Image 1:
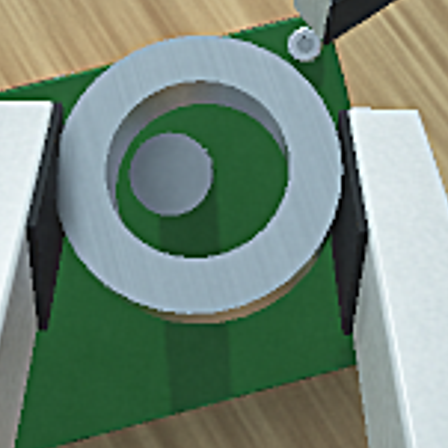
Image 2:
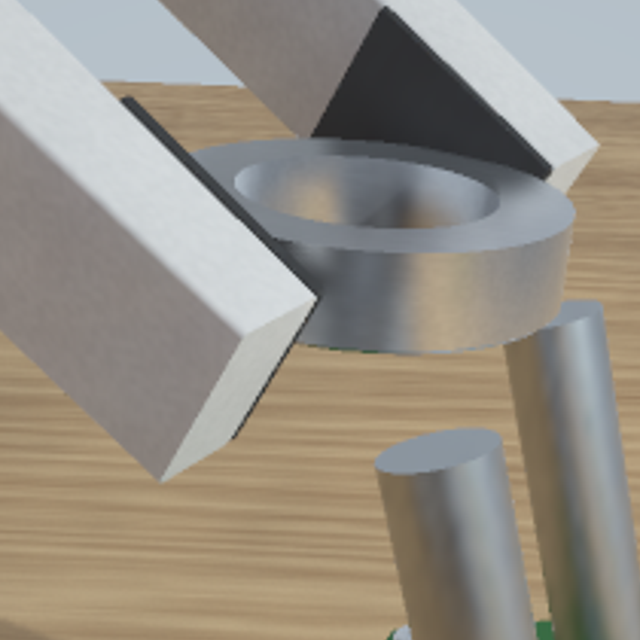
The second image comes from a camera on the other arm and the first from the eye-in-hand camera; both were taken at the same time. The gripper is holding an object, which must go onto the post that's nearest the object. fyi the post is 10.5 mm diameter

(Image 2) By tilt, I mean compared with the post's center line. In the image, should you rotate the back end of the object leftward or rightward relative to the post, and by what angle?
Leftward, 16°
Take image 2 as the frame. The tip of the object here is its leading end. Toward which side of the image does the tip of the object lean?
Left
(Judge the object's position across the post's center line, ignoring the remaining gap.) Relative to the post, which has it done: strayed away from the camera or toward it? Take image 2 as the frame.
toward
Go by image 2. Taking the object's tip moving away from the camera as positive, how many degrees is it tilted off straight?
7°
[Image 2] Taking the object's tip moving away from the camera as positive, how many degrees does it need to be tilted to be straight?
-7°
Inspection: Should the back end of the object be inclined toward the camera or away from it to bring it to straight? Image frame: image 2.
The back end should be inclined 7° away from the camera.
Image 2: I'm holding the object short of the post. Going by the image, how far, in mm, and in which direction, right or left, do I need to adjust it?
3.4 mm, right
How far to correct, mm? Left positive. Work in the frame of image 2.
-3.4 mm
